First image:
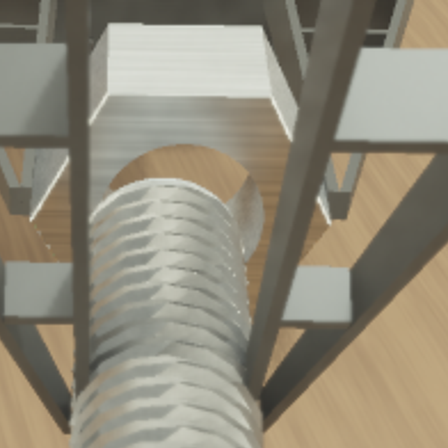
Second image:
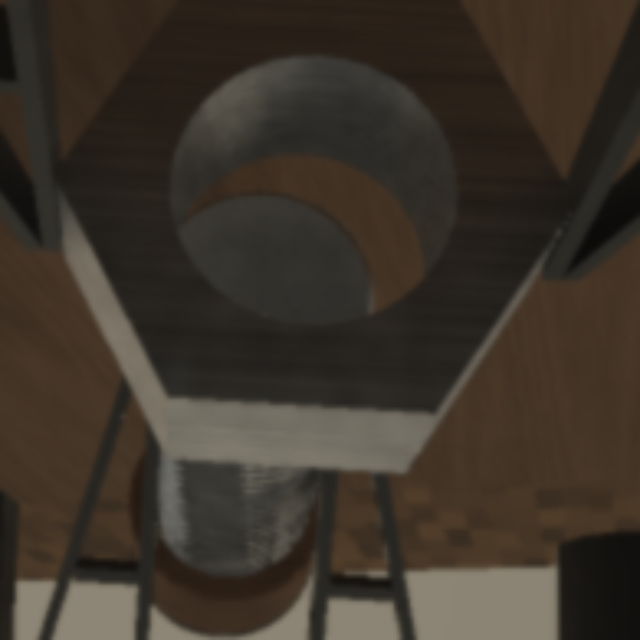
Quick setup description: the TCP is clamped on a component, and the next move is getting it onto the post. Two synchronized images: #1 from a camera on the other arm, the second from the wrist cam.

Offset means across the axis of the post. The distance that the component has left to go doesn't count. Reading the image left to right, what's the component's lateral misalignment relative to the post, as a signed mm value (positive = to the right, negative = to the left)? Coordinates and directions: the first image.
+3 mm
